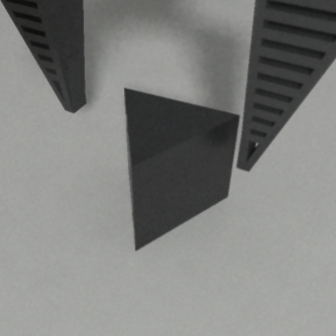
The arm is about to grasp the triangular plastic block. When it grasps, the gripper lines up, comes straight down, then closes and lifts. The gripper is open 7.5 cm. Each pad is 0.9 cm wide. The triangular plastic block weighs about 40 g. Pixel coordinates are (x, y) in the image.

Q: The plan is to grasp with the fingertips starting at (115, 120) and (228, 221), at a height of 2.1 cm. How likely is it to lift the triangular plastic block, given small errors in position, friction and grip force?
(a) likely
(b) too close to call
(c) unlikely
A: a
